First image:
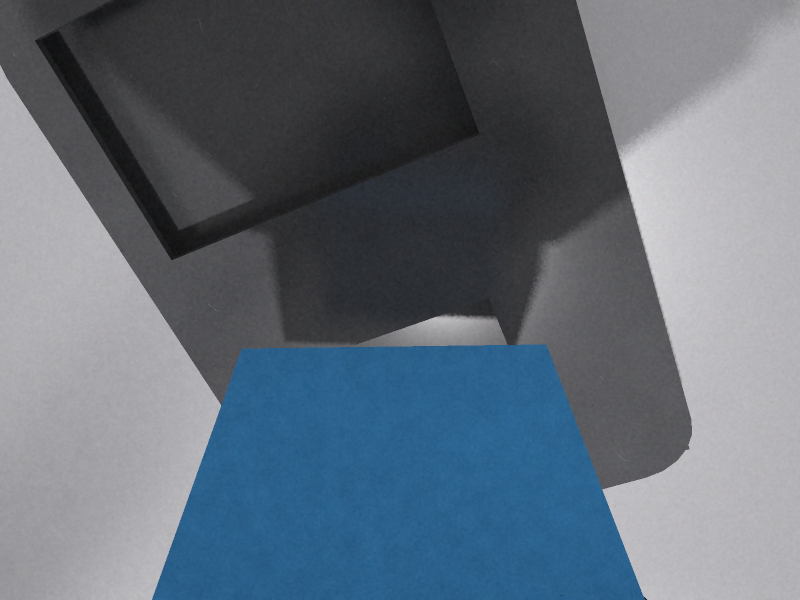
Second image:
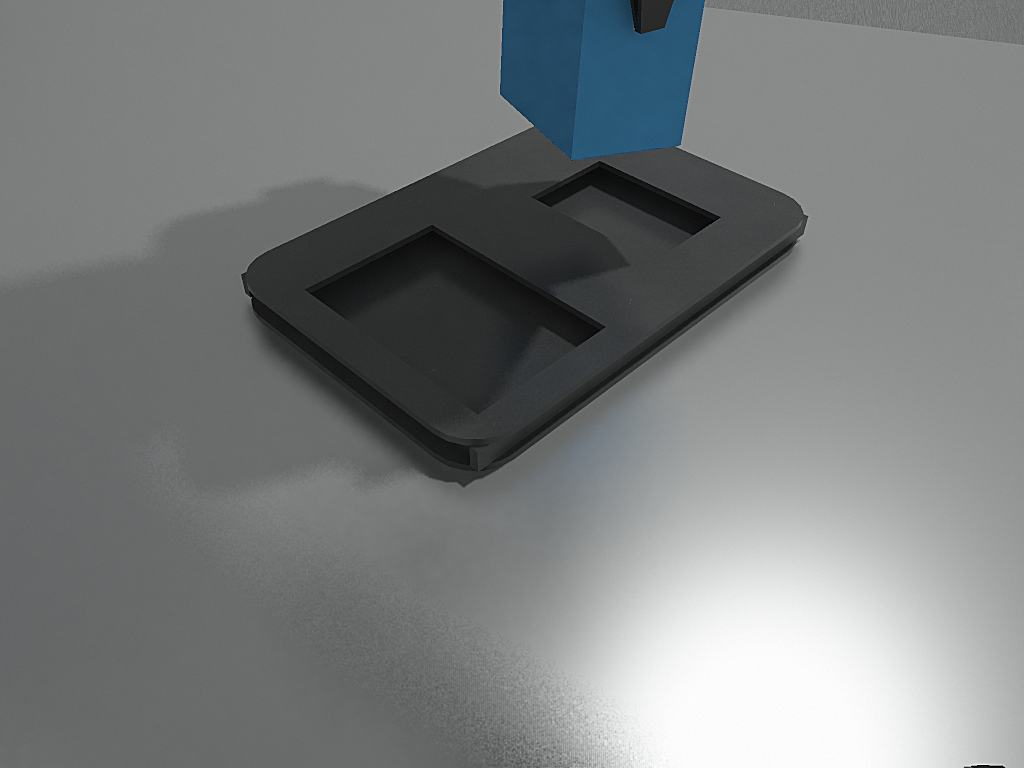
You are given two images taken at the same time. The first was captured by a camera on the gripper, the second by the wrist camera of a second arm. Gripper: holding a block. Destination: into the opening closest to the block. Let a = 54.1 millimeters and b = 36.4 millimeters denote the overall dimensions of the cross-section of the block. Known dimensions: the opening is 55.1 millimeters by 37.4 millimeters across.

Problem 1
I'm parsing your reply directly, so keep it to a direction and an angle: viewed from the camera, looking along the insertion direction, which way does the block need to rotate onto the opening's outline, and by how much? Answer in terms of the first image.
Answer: counterclockwise 22.7°
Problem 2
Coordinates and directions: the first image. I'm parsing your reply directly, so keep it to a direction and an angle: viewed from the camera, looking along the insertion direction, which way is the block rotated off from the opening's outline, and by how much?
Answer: clockwise 22.7°
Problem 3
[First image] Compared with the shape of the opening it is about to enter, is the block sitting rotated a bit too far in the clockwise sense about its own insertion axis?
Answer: Yes
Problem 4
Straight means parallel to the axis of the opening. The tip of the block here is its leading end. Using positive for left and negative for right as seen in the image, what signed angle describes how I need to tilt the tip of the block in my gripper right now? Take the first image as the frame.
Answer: -3.9°
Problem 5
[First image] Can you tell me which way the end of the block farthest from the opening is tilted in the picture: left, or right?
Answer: Right
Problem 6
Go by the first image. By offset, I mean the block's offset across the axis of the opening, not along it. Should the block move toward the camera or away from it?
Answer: away
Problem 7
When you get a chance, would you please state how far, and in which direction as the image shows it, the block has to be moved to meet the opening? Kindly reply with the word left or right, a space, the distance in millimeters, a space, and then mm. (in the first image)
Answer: right 3.2 mm
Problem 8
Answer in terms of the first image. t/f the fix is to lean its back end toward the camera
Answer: true
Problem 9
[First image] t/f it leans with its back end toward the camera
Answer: false
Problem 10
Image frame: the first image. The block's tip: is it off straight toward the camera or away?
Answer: Toward, by 3.3°.
